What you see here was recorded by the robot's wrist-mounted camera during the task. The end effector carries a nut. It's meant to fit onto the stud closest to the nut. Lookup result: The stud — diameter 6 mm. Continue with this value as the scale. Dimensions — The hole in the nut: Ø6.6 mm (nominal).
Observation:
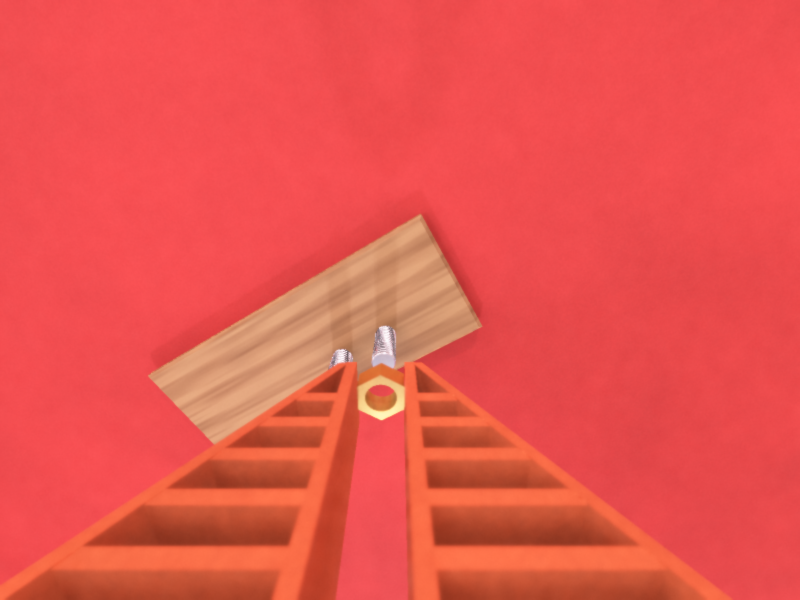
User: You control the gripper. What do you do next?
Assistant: It's lined up and straight, so guide it straight on.

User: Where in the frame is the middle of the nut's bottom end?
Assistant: (382, 383)

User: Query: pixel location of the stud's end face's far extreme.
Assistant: (382, 373)

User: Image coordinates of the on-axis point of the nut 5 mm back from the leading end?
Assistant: (381, 397)

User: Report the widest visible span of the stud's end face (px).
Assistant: 24

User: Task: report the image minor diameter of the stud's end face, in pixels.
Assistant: 21

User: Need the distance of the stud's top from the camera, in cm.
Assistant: 8.5 cm

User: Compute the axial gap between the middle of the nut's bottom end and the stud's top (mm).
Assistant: 9

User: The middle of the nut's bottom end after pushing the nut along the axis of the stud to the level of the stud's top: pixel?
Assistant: (383, 363)
